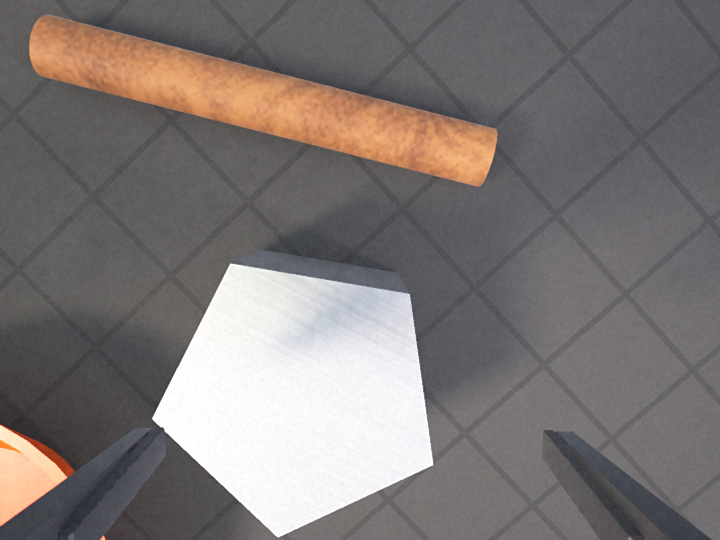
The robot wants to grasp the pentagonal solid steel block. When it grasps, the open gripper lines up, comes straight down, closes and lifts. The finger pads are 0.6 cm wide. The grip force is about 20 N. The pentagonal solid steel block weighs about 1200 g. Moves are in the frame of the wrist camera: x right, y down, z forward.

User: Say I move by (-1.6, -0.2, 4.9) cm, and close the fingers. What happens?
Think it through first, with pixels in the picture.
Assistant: Open fingertips: (169, 384) and (433, 386)
Their height above the table: 2.3 cm
Way in: clear.
The fingers overlap it by 2.0 cm from their tips.
Width at the pads: 7.0 cm
Once gripped, the pads press on it about 5° from head-on.
Weight: about 1200 g
Center of mass: (308, 372), 0.5 cm horizontally from the middle of where it's gripped
The pads can hold that.
Answer: It's held firmly, and lifts cleanly.
